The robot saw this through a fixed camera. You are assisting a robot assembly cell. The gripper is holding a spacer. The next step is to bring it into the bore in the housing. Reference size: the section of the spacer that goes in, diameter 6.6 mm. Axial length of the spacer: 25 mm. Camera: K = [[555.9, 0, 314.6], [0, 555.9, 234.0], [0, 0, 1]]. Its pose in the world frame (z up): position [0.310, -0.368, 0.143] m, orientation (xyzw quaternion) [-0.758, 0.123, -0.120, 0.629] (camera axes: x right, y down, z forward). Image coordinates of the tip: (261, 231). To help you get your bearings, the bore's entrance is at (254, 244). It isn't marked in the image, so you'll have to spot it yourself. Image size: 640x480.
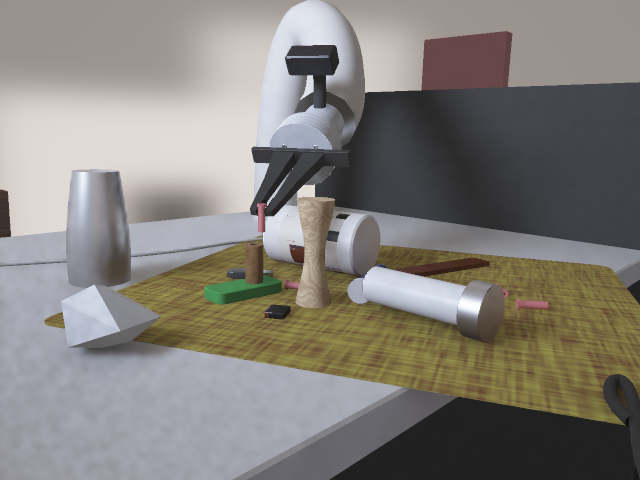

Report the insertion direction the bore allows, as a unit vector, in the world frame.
[0.00, 0.00, -1.00]

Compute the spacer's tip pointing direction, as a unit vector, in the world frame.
[0.00, 0.00, -1.00]

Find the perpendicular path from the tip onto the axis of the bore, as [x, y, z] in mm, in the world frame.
[-6.2, -0.3, 0.0]
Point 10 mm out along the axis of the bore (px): (254, 233)

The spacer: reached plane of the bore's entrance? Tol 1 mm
No
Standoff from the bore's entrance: 11.1 mm
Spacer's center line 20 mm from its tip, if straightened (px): (261, 209)
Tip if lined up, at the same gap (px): (254, 231)
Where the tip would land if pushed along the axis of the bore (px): (261, 244)
